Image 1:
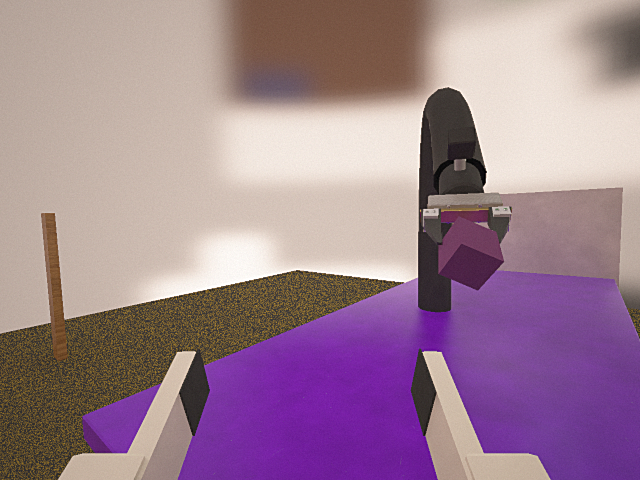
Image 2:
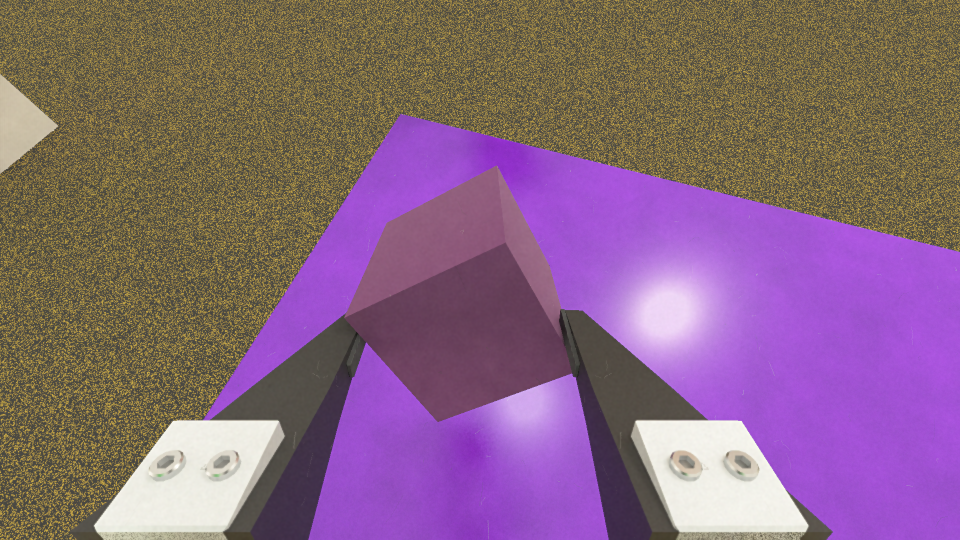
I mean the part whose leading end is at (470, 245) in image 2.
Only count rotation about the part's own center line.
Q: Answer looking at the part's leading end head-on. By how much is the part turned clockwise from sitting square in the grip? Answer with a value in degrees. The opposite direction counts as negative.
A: 28.2
